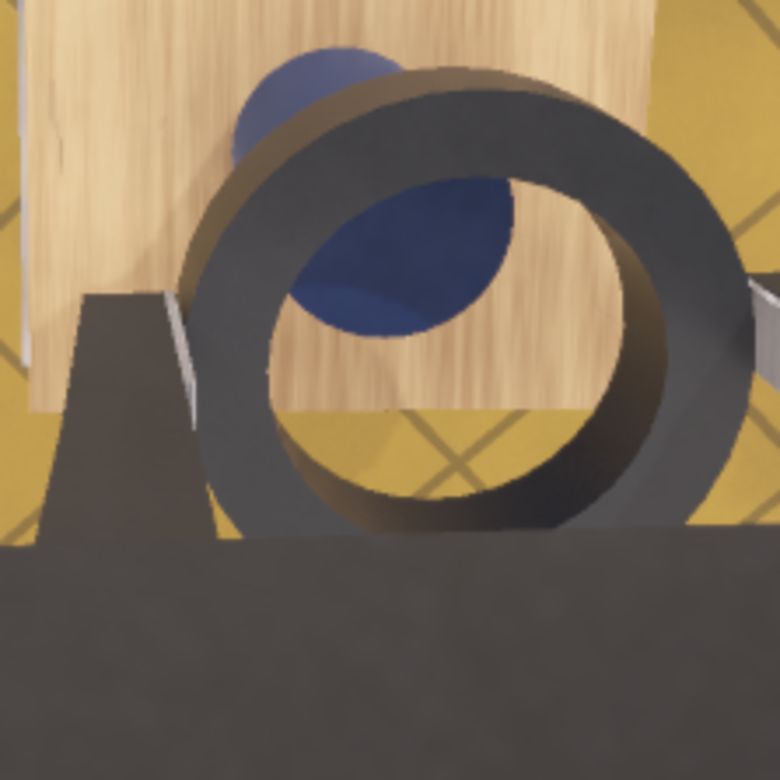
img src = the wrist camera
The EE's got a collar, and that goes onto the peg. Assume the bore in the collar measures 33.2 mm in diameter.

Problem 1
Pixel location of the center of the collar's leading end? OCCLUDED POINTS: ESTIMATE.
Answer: (437, 327)
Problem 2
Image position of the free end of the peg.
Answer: (389, 220)
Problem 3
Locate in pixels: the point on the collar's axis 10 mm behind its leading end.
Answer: (465, 367)
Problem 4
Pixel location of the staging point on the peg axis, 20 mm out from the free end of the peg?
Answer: (438, 285)
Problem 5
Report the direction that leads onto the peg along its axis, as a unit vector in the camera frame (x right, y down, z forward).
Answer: [0.01, -0.23, 0.97]
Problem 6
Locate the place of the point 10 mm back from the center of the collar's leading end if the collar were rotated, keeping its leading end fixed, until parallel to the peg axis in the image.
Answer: (465, 367)
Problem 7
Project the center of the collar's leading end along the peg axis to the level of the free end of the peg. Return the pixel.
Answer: (417, 298)
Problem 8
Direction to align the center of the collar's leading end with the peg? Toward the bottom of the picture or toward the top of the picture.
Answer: up
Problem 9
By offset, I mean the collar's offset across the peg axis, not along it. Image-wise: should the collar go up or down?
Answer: Up
